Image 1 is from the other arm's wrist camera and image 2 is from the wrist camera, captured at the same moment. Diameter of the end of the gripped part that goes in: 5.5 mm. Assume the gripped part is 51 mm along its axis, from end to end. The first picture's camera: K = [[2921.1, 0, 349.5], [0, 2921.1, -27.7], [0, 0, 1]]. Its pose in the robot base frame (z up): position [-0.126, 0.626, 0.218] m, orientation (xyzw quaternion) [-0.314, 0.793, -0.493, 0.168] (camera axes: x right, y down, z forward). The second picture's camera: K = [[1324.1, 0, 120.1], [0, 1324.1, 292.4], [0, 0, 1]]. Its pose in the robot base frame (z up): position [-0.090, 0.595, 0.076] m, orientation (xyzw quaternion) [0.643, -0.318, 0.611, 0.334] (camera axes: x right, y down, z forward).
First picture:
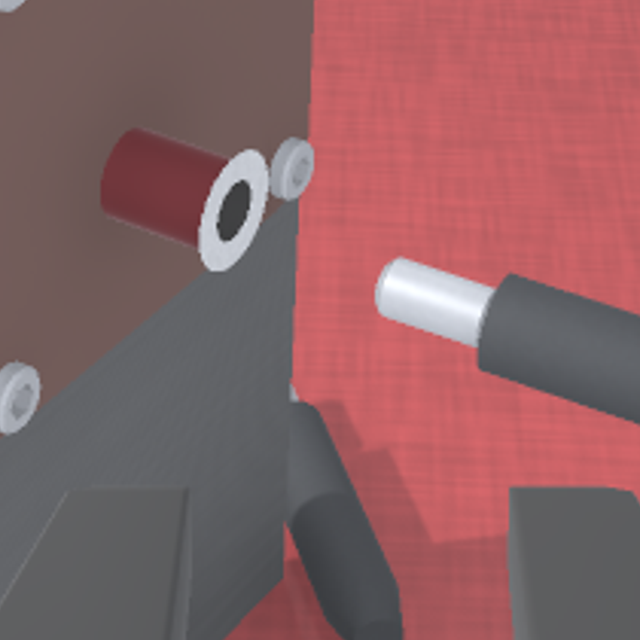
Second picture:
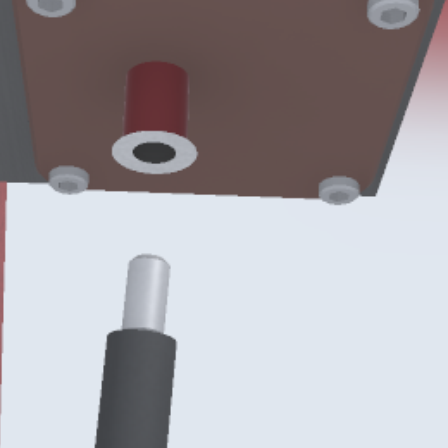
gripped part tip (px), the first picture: [383, 283]
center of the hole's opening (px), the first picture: [234, 210]
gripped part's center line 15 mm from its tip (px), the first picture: [538, 335]
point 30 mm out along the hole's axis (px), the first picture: [520, 312]
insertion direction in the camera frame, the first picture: [-0.86, -0.27, 0.43]
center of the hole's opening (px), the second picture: [154, 152]
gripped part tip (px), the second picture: [150, 259]
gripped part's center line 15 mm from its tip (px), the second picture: [138, 369]
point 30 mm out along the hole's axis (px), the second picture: [145, 354]
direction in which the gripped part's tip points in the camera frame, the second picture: [0.10, -0.95, 0.30]
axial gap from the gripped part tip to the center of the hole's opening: 18 mm
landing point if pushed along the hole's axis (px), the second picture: [155, 142]
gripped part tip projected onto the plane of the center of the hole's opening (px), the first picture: [217, 223]

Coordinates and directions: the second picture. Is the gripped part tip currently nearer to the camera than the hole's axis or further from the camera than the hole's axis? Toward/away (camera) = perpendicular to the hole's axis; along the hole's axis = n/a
nearer

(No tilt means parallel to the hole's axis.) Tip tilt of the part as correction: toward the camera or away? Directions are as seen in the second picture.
As correction, the tip should be tilted 6° away from the camera.

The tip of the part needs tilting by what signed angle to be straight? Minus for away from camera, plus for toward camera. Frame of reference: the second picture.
-6°

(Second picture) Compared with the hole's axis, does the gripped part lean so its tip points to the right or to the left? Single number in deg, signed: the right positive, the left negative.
3

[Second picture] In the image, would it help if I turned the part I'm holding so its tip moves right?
No

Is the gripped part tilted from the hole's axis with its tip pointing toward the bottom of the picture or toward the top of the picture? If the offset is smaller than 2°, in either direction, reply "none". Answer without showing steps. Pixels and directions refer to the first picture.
none
